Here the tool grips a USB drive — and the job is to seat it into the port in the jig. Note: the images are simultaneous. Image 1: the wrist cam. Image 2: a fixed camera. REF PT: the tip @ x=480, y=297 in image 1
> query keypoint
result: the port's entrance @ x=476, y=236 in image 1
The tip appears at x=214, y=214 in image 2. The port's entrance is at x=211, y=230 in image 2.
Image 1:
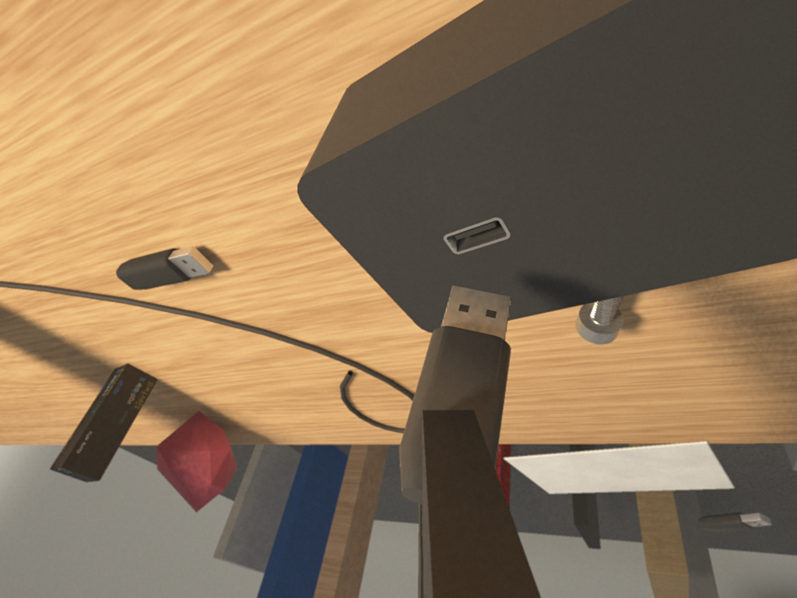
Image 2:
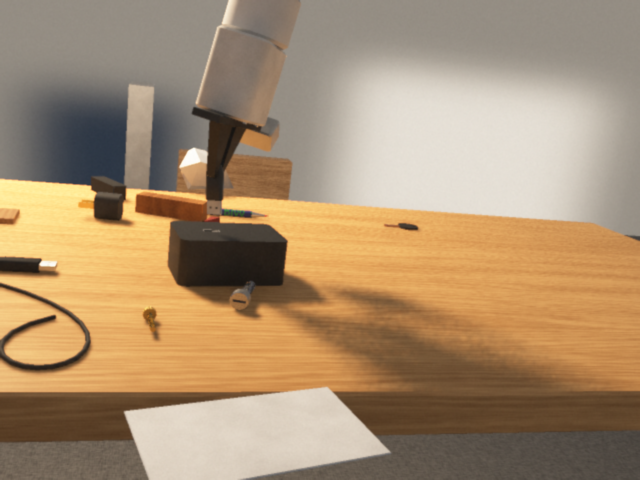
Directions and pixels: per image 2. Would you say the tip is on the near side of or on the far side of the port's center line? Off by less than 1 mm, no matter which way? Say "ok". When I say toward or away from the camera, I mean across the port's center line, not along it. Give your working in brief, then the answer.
Image 2: tip at x=214, y=214, port at x=211, y=230
Image 1: tip at x=480, y=297, port at x=476, y=236
Let g be the gap along the axis, d the offset away from image 2's camera, and s the offset to the right in image 2
s ≈ 1.3 mm
In image 2 it looks 14.1 mm out along the axis: 0.97 g + 0.25 d = 14.1
In image 1 it looks 12.3 mm out along the axis: 0.68 g - 0.7 d - 0.21 s = 12.3
Solving: g = 15.3 mm, d = -3.1 mm
=> near side

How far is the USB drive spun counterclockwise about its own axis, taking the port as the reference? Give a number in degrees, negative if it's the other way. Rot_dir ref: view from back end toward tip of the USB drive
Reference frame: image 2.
-33

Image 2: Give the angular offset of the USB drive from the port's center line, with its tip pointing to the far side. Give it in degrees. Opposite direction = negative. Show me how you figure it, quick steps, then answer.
If it were straight, the USB drive would be seen about 77° from end-on
It's seen about 82° from end-on
Its back end leans 82 - 77 = 5° to the far side, so its tip points to the near side
=> -5
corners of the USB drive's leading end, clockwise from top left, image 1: x=452, y=284, x=511, y=296, x=507, y=310, x=450, y=299
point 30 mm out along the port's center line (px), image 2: x=214, y=196
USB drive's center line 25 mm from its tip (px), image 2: x=214, y=184
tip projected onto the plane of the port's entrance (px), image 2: x=212, y=231
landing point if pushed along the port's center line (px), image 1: x=484, y=245
